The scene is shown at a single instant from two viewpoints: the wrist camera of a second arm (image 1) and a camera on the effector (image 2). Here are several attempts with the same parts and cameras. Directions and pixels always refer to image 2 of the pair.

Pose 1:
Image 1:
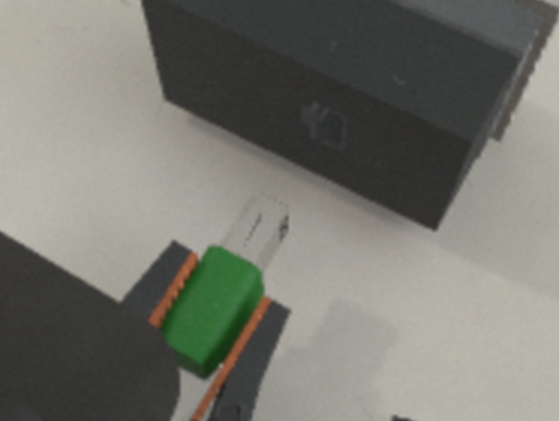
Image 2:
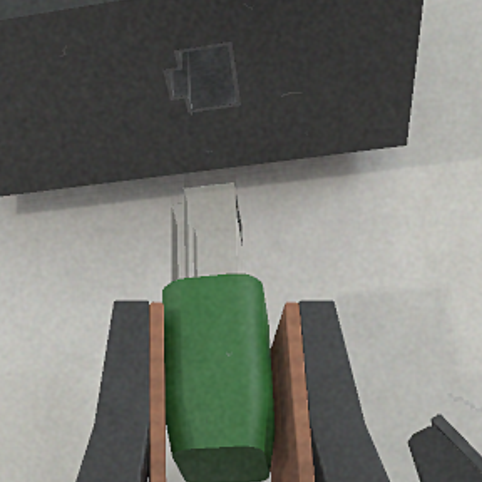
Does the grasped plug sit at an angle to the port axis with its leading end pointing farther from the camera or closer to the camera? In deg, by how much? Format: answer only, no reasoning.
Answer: 0°
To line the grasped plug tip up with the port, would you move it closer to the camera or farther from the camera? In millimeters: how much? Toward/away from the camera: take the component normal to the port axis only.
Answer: 0 mm
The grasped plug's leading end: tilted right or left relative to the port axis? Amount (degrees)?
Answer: 0°
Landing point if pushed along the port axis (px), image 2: [208, 79]
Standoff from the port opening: 23 mm

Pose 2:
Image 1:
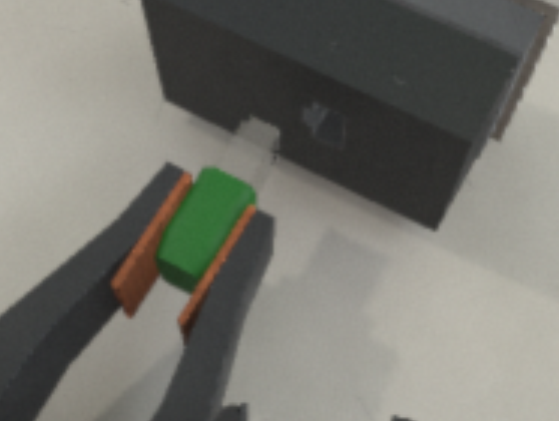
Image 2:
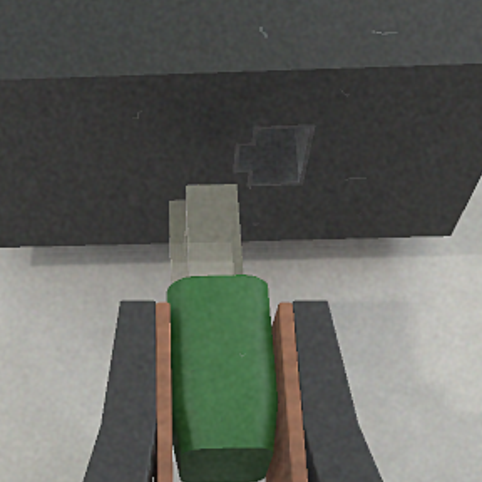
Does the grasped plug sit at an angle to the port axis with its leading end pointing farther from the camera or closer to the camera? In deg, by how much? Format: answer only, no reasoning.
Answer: Closer, 1°
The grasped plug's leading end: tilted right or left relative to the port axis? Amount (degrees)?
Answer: Left, 1°
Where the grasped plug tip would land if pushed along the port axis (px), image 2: [207, 157]
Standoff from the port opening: 9 mm

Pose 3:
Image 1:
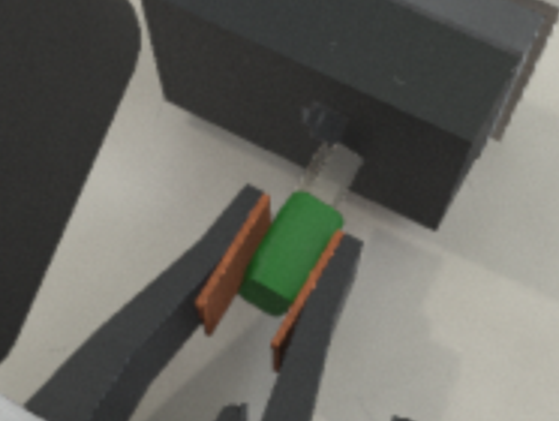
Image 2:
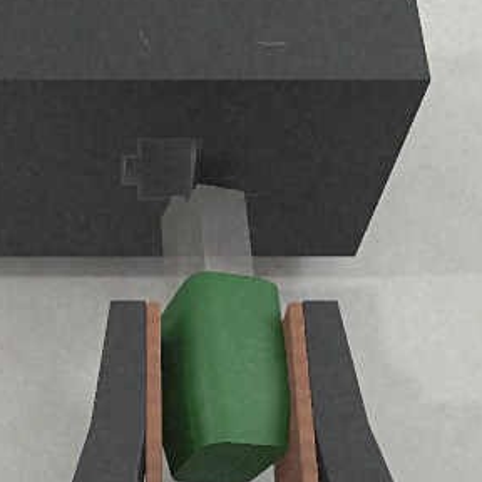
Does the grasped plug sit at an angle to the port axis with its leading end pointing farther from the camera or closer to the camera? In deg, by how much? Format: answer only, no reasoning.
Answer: Farther, 1°
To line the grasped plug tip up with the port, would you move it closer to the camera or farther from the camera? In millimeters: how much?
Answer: Closer, 6 mm
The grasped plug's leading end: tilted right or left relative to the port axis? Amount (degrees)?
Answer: Left, 2°
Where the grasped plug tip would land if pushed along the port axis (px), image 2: [204, 195]
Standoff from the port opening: 3 mm

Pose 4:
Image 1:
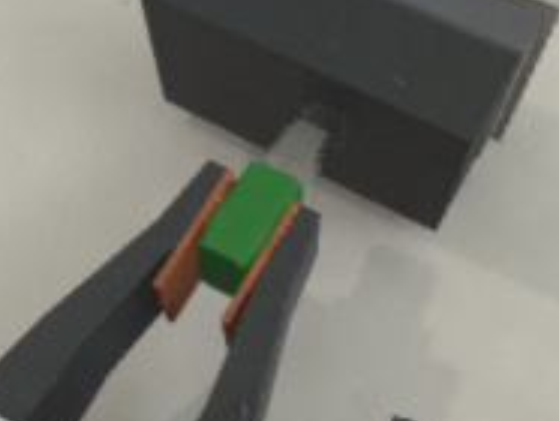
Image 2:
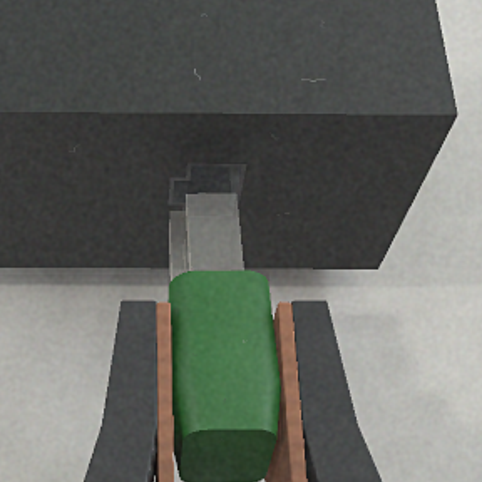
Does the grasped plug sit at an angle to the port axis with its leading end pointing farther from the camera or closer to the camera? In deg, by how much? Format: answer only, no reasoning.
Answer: Farther, 8°
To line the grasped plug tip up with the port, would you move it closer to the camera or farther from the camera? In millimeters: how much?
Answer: Farther, 2 mm
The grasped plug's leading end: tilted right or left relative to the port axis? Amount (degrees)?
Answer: Left, 1°
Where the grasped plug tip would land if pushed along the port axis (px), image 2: [207, 183]
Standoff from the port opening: 7 mm

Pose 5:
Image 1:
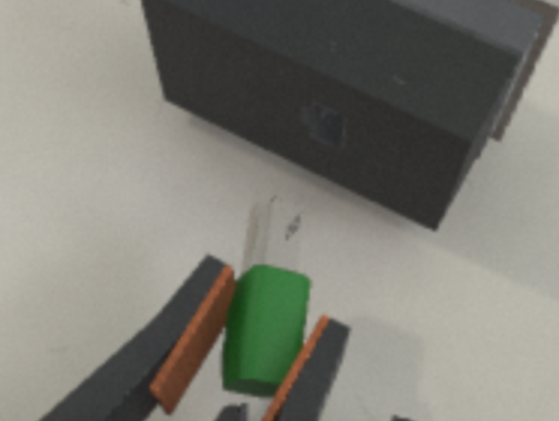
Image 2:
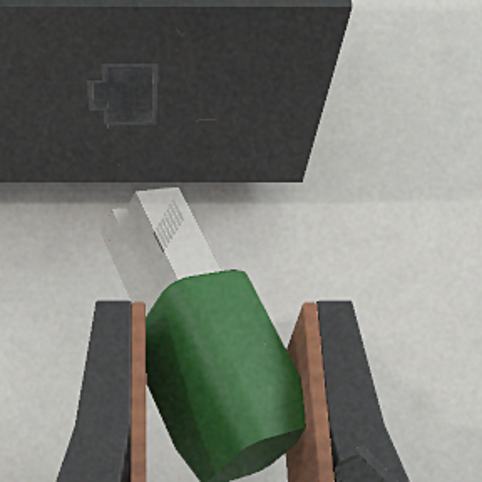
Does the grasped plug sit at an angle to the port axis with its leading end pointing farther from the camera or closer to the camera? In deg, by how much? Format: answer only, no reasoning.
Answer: Closer, 2°
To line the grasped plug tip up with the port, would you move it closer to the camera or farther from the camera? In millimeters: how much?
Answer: Farther, 4 mm
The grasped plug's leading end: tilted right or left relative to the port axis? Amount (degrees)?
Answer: Left, 22°
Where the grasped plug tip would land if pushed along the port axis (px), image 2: [140, 78]
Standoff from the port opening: 24 mm

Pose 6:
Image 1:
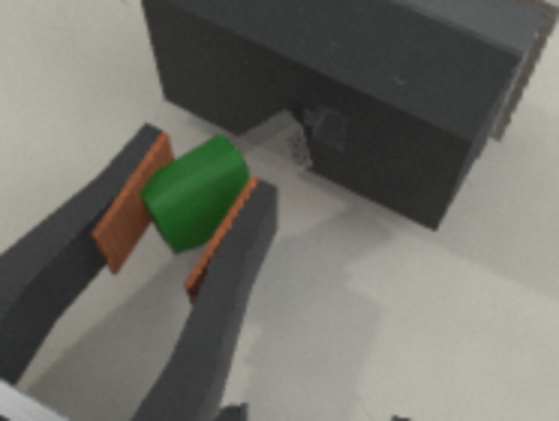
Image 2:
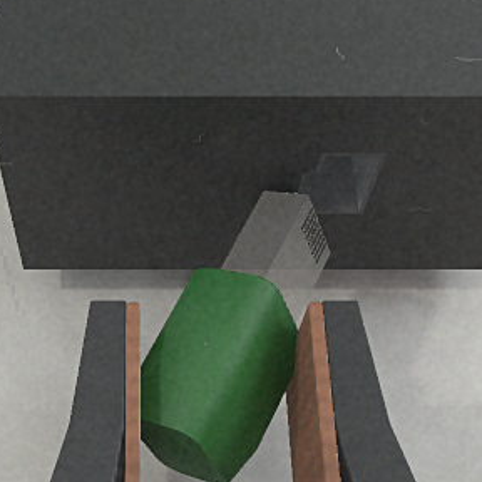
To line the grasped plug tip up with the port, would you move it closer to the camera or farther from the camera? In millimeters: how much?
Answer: Closer, 3 mm
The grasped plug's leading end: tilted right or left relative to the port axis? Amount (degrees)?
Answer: Right, 27°
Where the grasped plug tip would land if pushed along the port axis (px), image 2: [297, 203]
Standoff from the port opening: 3 mm
